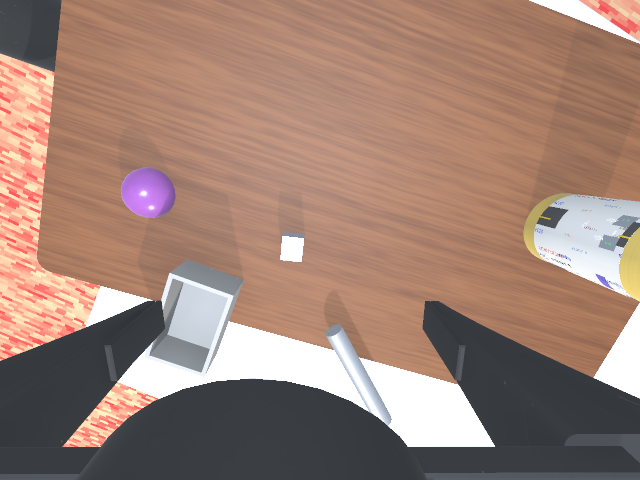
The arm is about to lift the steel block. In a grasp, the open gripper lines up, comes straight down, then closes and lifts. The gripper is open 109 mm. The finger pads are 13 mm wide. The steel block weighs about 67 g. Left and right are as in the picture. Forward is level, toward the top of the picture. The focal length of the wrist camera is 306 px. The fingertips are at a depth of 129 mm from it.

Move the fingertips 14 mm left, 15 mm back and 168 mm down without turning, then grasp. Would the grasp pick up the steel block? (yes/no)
yes

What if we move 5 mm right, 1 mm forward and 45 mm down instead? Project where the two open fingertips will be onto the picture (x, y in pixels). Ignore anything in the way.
(212, 274) and (405, 275)

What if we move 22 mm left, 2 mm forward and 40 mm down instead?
(160, 276) and (359, 276)
